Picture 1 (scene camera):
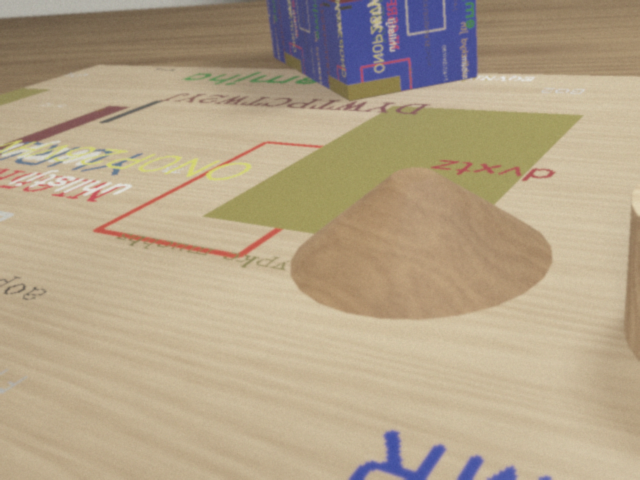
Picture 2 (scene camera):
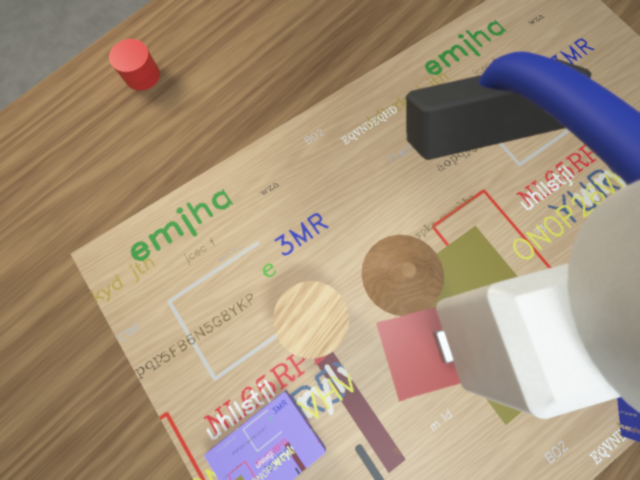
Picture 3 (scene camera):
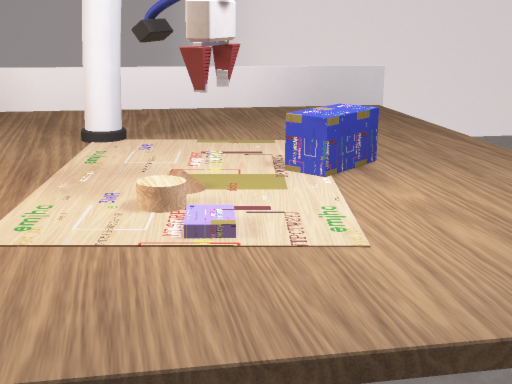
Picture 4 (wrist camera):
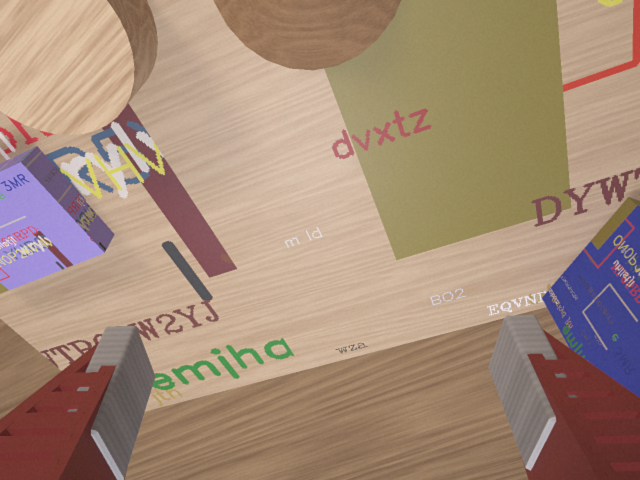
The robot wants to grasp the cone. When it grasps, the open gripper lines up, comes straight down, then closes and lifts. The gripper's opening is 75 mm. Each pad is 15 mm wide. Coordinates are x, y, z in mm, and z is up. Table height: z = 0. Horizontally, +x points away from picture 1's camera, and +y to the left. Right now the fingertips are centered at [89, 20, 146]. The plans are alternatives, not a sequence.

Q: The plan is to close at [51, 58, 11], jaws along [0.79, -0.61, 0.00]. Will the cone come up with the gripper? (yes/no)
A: no

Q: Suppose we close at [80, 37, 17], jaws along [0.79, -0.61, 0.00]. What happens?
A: A finger hits the cone on the way in.
